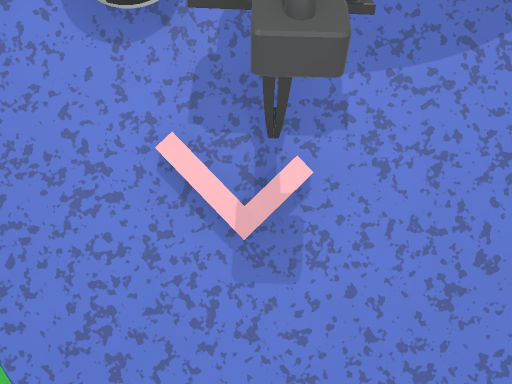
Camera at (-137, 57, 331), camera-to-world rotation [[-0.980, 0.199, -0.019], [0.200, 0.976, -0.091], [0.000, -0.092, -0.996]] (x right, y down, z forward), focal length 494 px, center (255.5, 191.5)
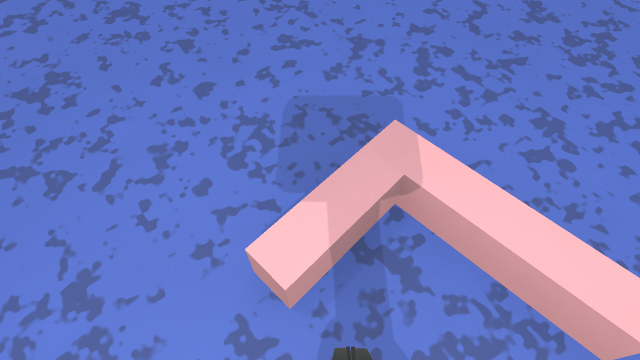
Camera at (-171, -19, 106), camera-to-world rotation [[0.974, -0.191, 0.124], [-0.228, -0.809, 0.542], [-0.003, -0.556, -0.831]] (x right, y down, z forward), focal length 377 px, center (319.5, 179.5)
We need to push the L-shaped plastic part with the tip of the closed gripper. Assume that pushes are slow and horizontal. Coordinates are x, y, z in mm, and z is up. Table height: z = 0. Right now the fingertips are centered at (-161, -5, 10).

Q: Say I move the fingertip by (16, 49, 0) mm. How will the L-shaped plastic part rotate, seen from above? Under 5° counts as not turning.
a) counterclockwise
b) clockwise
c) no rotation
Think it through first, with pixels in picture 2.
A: The push goes from (350, 354) to (356, 175).
In picture 2, it goes mostly up.
The center of mass is at (430, 225).
The push's line passes left of the center of mass.
Pushing up, left of the center of mass, turns it clockwise.
Answer: b
